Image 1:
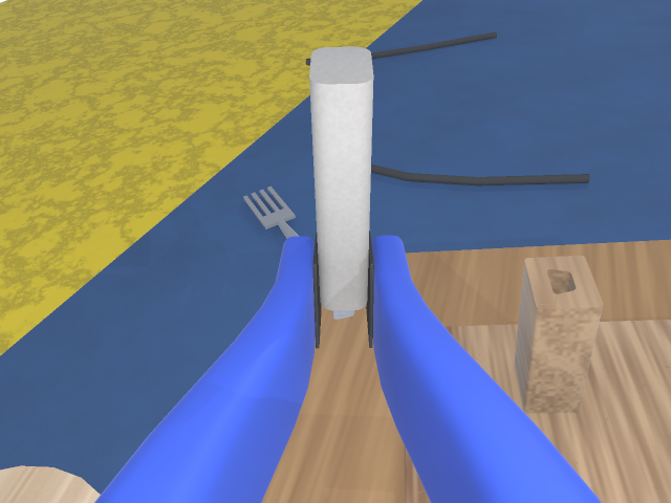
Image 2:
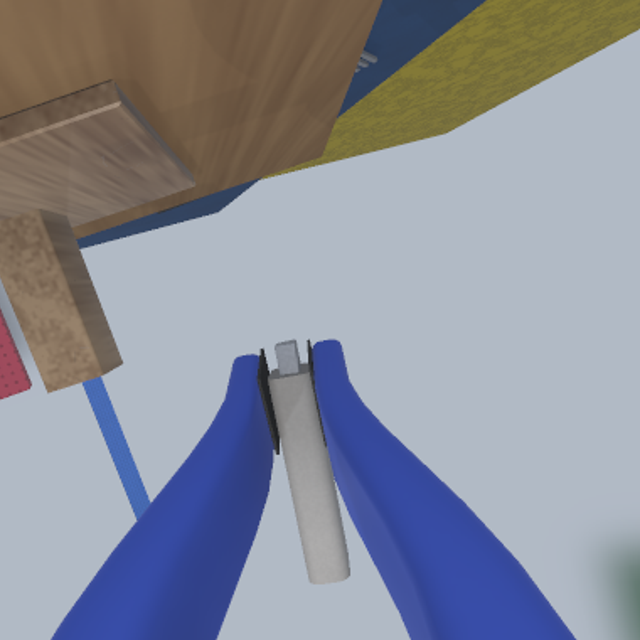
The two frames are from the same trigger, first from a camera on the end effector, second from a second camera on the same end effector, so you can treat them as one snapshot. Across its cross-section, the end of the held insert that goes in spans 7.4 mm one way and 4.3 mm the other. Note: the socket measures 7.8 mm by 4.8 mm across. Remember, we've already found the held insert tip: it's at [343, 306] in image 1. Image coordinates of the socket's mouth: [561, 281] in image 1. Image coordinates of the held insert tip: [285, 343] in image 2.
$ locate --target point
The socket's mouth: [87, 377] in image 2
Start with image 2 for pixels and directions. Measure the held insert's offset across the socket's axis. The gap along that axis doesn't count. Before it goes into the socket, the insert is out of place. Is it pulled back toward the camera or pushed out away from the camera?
Pulled back
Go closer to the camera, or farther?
Farther.
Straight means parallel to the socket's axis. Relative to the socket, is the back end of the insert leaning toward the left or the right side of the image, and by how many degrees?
Toward the left side, 7 degrees
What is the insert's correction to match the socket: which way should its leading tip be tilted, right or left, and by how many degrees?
Left, 7 degrees
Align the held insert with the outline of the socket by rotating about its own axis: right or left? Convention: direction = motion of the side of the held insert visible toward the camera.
Right
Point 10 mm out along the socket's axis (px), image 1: [567, 244]
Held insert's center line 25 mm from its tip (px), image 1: [342, 206]
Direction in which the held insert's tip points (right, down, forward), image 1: [0.02, 0.75, 0.66]
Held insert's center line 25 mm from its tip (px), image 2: [307, 457]
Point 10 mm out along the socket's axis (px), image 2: [104, 418]
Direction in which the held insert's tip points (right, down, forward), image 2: [-0.19, -0.97, -0.17]
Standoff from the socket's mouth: 5.0 mm
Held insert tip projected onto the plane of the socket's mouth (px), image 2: [277, 319]
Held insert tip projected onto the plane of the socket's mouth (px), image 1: [346, 323]
